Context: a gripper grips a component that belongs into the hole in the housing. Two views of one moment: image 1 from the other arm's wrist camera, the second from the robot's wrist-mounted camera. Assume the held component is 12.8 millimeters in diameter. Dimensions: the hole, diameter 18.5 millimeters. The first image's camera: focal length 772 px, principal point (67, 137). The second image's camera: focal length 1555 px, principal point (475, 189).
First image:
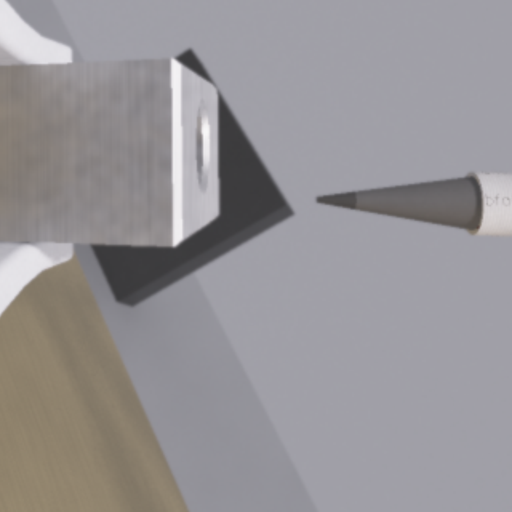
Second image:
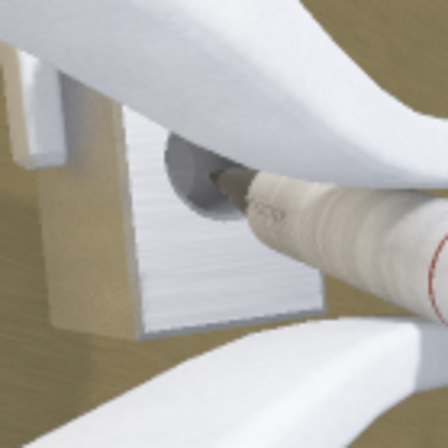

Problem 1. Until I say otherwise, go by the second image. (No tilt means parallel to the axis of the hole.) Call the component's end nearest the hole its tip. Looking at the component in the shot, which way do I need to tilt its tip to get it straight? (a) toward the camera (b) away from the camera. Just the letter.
a

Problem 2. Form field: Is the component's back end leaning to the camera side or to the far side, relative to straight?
The back end leans 2° to the camera side.

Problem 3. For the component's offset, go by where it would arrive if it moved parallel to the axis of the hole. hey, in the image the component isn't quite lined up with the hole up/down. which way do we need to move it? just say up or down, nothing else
up

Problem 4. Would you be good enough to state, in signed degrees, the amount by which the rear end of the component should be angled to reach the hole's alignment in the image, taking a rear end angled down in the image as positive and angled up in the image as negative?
-9°

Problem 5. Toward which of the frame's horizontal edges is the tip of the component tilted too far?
Toward the top edge

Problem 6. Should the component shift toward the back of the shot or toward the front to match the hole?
Toward the back
